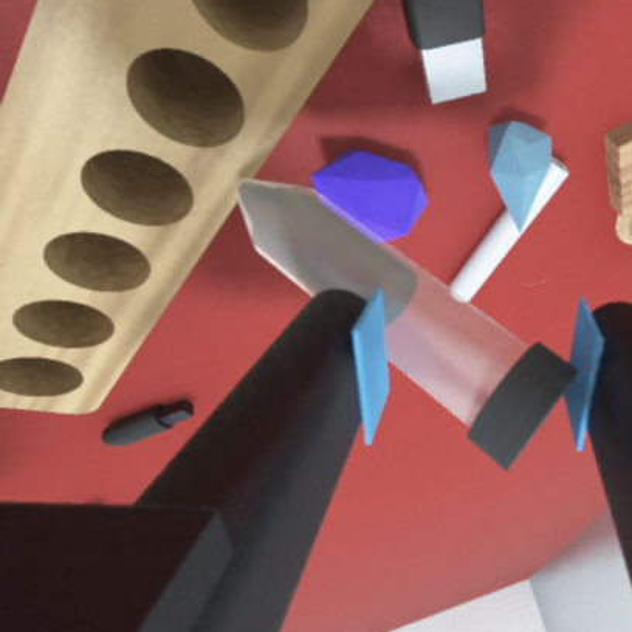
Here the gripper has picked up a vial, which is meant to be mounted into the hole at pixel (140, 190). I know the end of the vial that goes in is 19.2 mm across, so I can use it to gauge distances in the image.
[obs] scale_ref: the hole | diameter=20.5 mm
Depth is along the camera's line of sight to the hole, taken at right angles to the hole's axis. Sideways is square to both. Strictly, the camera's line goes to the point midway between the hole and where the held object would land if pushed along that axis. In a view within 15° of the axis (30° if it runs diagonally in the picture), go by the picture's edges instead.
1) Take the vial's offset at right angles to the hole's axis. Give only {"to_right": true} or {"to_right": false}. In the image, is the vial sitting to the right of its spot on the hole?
{"to_right": true}
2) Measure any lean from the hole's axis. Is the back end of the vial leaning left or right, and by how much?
Right, 33.1°
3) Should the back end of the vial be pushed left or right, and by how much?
Left, 33.1°
